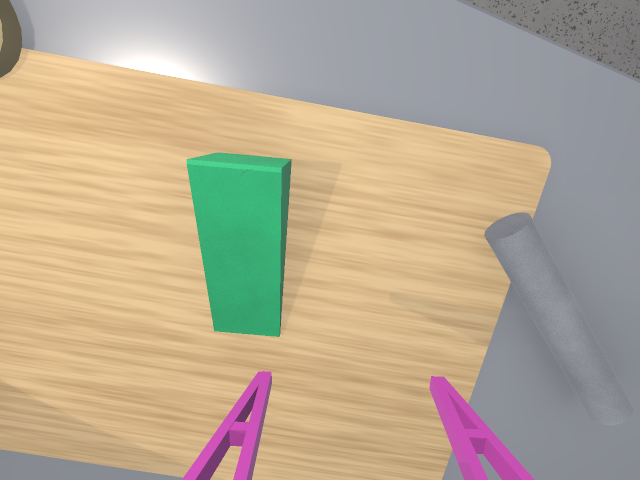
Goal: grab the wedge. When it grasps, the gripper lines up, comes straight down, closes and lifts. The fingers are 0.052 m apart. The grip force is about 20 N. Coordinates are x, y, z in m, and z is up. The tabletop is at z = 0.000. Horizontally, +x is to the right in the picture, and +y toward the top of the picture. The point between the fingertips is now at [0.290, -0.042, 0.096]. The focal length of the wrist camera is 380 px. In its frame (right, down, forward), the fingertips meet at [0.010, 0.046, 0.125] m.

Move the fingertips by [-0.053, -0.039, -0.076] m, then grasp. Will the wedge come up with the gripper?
No
